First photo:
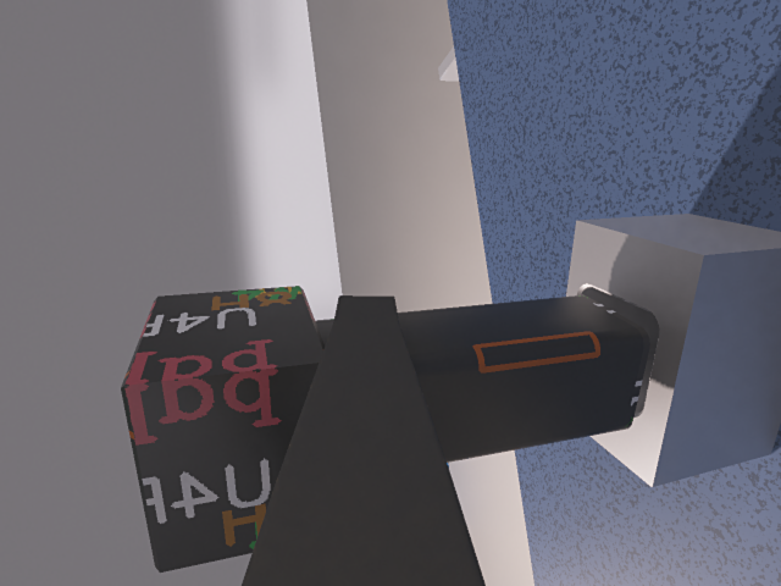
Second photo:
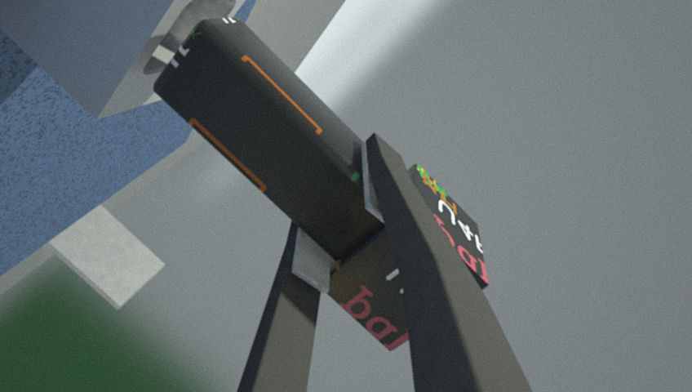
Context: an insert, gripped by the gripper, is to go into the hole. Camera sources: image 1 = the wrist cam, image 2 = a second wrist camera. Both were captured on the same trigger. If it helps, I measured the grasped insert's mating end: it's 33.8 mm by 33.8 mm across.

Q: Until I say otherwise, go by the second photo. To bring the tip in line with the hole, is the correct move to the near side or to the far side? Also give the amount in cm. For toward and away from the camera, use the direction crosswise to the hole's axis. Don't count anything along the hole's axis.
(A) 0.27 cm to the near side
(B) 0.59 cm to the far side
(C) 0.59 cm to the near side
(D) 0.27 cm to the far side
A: B
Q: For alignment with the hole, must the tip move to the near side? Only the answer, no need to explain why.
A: no
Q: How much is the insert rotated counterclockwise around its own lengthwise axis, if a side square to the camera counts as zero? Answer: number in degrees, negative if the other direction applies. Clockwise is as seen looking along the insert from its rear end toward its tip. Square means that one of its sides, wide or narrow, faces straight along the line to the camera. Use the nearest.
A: 24
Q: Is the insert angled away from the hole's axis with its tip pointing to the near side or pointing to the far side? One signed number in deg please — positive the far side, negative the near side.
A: -2
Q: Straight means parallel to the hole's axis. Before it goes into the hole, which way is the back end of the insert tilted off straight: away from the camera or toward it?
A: The back end is tilted 2° away from the camera.
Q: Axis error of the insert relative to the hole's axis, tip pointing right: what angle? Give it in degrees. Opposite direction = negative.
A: -1
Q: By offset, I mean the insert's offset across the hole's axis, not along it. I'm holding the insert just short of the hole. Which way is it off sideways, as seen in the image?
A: Left.
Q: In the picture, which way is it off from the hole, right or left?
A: left
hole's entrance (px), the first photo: [607, 347]
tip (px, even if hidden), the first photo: [605, 358]
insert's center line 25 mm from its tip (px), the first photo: [535, 368]
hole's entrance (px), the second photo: [191, 35]
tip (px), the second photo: [195, 51]
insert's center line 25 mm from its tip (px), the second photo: [246, 99]
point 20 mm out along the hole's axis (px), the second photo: [229, 74]
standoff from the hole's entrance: 0.70 cm
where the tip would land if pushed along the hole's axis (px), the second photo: [181, 37]
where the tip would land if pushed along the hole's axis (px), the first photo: [622, 355]
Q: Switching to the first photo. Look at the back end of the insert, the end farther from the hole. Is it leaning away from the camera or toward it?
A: Away
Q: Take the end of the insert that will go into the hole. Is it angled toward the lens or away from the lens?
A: Toward the lens
